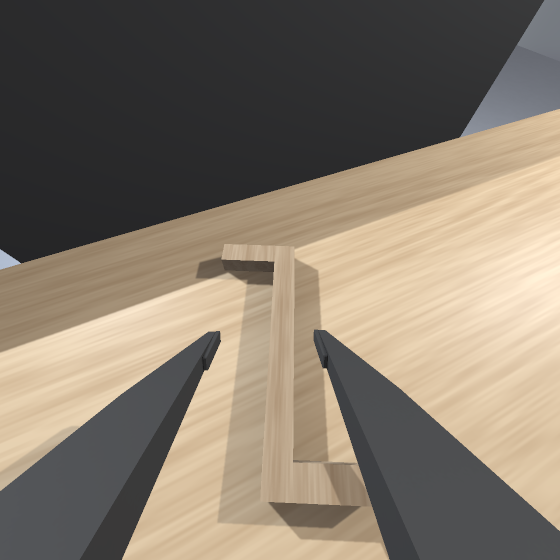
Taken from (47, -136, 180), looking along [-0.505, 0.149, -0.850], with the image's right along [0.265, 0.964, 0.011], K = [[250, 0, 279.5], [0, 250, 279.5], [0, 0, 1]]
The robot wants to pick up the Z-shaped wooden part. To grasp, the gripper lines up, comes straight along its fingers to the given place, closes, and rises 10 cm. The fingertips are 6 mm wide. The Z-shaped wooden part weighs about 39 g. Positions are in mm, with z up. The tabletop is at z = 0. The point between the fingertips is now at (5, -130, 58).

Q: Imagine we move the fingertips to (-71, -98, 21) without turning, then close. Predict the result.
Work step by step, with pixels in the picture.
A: Open fingertips: (255, 253) and (313, 252)
Their height above the table: 21 mm
Way in: clear.
Between the pads: nothing. They close 4 mm short of it.
Answer: The fingers miss it, and close on air.

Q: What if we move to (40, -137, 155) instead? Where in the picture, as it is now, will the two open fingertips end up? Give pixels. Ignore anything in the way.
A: (10, 359) and (483, 351)

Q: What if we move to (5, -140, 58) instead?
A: (199, 341) and (293, 340)

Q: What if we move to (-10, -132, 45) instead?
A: (217, 321) and (299, 320)

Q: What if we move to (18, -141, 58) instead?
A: (201, 369) and (301, 367)

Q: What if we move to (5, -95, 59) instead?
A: (286, 318) and (376, 317)

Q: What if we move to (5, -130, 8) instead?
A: (234, 361) and (304, 359)

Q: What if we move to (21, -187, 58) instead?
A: (94, 404) and (203, 402)

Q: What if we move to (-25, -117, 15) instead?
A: (243, 312) and (308, 312)
